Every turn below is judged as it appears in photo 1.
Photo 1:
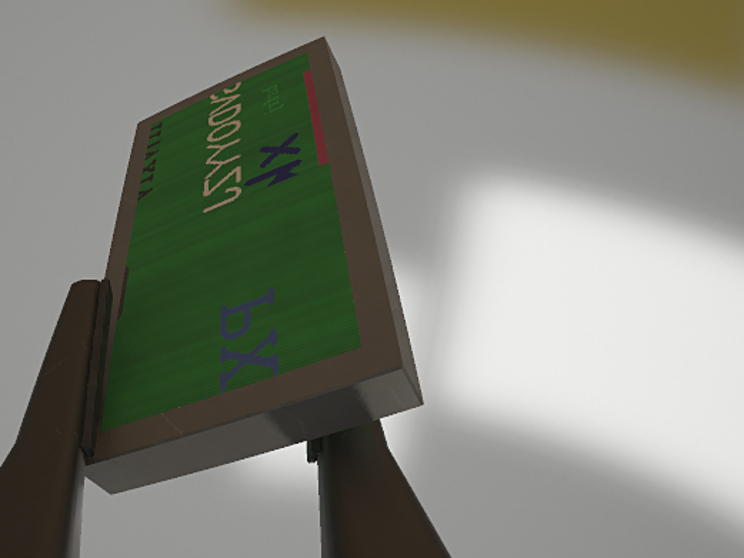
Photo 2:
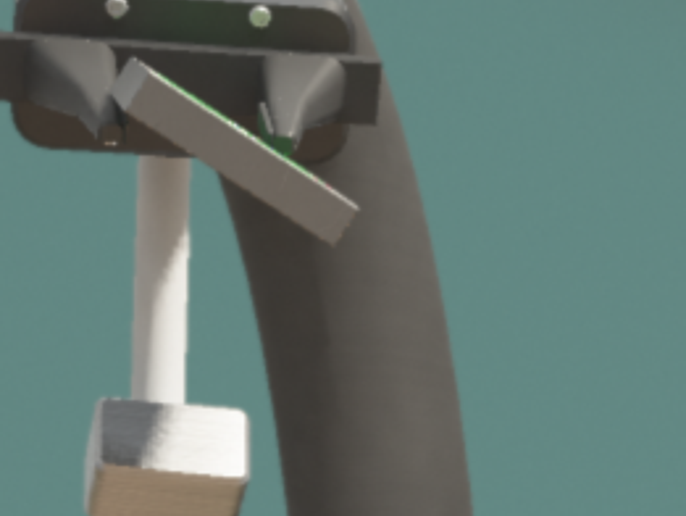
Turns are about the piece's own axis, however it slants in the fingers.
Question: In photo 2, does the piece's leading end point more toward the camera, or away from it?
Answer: Toward
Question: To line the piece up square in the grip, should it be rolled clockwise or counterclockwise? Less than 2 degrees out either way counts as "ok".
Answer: Clockwise
